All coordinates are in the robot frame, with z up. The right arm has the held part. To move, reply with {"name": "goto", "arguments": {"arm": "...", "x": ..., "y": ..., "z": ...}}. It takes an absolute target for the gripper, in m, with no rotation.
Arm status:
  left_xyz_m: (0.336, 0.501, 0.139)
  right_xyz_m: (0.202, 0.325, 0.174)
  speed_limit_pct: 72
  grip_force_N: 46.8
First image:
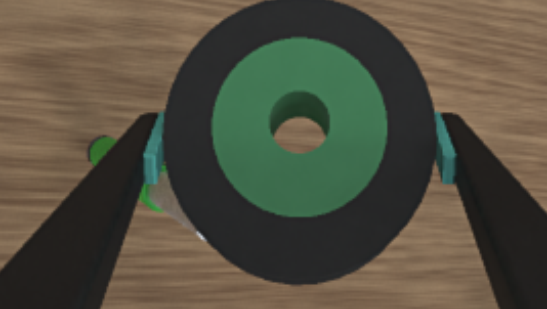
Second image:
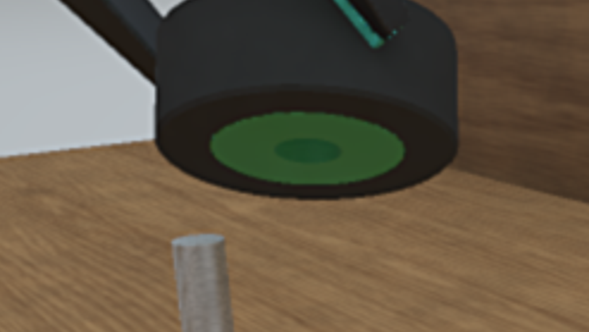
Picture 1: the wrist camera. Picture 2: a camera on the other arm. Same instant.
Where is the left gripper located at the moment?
(0.336, 0.501, 0.139)

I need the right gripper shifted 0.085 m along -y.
{"name": "goto", "arguments": {"arm": "right", "x": 0.202, "y": 0.240, "z": 0.174}}
